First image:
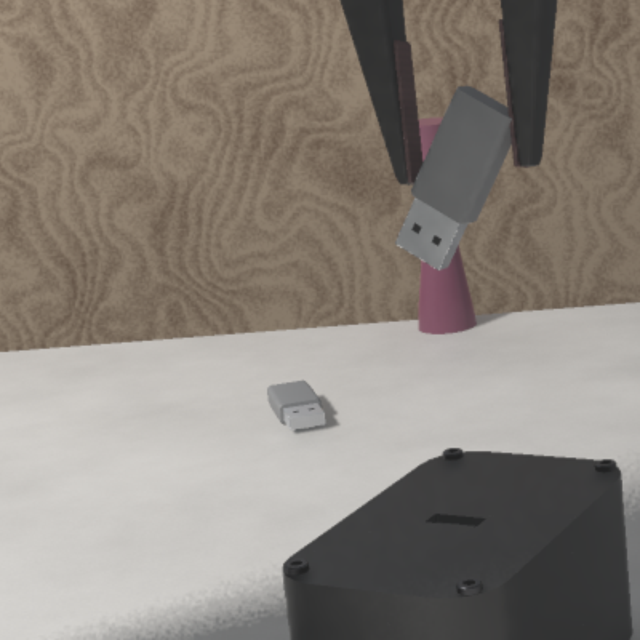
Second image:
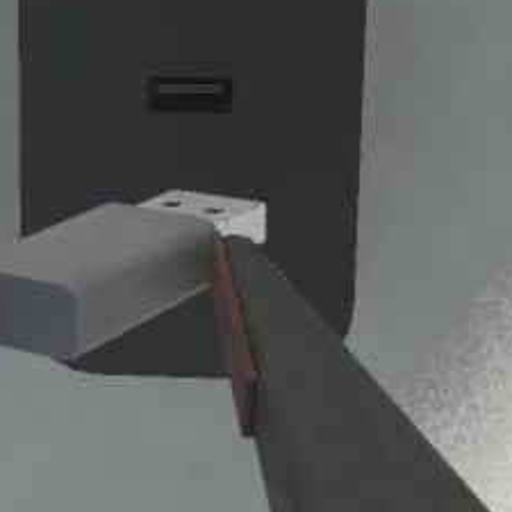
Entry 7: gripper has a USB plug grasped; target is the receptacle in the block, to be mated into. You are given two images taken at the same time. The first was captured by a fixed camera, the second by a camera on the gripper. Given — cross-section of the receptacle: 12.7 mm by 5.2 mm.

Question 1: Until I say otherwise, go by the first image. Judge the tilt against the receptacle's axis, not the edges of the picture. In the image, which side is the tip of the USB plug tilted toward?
Left
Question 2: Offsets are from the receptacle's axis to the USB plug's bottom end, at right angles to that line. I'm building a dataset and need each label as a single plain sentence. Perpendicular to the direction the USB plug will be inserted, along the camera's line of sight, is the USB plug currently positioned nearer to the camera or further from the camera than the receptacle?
It is positioned further from the camera.
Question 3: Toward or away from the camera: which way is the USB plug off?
Away from the camera
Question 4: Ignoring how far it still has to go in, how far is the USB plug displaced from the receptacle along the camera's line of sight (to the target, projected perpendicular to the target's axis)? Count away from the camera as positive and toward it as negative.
+8.9 mm
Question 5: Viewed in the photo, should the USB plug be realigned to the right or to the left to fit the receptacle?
Right
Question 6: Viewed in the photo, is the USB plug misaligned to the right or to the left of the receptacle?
Left
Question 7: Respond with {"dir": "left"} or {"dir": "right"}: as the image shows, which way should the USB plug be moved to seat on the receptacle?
{"dir": "right"}
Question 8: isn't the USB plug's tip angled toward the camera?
no
